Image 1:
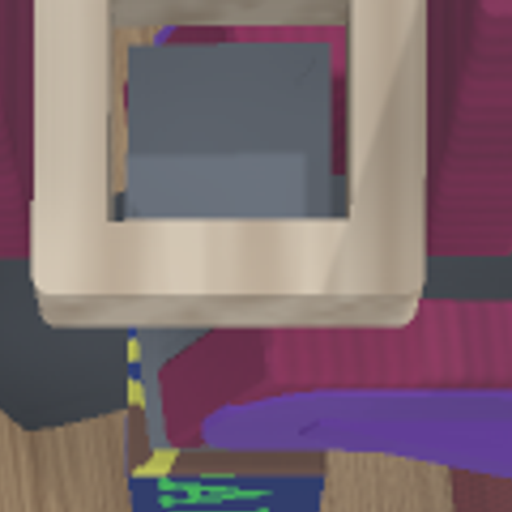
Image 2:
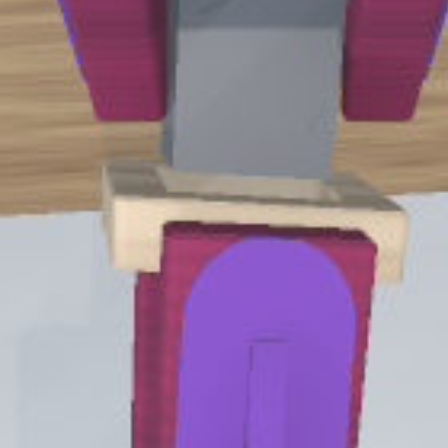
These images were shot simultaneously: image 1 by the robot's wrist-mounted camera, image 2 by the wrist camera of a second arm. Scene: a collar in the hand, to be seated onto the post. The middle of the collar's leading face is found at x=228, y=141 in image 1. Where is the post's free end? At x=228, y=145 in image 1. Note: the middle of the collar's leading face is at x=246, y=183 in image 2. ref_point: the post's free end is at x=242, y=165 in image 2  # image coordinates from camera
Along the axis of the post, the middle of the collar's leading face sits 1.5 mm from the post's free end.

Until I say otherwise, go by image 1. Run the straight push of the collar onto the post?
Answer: Yes. It's lined up and straight, so slide it straight on.
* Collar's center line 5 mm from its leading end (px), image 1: x=229, y=105
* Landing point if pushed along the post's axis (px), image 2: x=248, y=165
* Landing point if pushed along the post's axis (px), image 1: x=228, y=152

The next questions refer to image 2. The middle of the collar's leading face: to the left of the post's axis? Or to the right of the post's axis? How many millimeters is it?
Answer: Right, 0.5 mm
